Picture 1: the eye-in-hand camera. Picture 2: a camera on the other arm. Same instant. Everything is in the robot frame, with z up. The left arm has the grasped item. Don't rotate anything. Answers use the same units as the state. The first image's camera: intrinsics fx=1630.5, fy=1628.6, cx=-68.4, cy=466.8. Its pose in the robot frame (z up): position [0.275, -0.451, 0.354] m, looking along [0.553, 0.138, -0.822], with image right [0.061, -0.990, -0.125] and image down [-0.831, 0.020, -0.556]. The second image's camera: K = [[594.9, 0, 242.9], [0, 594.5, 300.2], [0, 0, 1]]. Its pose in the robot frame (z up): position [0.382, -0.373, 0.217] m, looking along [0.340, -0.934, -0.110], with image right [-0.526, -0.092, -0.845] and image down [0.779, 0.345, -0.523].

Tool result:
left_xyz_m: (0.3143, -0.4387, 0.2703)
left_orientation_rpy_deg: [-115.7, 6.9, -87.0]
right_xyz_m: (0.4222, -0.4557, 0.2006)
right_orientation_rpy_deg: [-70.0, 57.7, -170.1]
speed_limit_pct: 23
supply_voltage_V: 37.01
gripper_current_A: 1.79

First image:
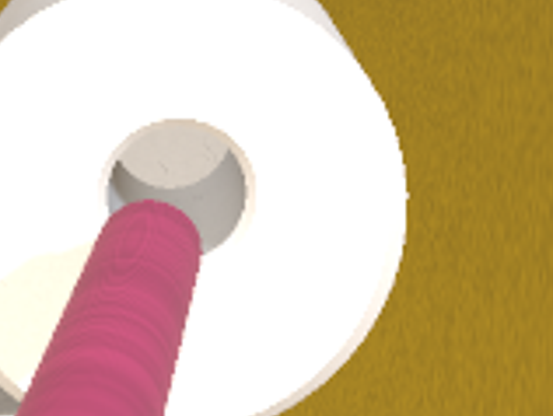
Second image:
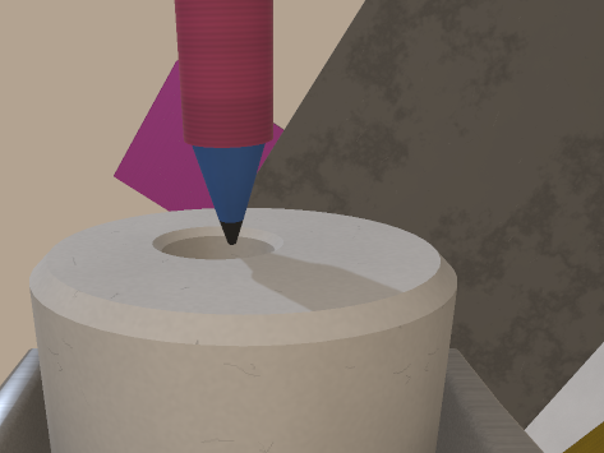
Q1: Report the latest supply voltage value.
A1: 37.01 V
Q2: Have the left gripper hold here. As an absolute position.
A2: (0.3143, -0.4387, 0.2703)
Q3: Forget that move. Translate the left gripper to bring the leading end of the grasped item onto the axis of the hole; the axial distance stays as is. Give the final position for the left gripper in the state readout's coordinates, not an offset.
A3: (0.3154, -0.4405, 0.2721)
